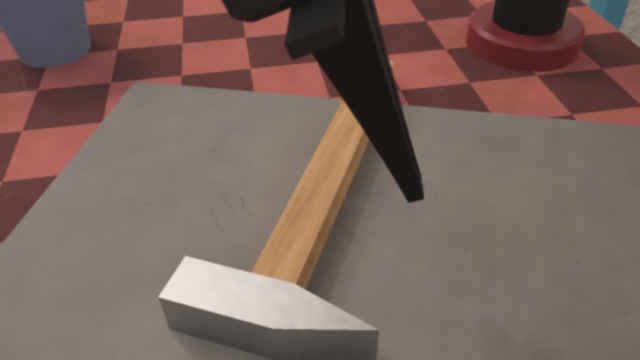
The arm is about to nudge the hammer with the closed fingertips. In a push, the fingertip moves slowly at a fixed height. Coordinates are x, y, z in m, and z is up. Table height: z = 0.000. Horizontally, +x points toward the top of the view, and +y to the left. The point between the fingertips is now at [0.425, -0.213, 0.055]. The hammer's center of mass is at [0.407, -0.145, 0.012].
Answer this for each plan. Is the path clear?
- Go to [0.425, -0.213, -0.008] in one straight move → No.
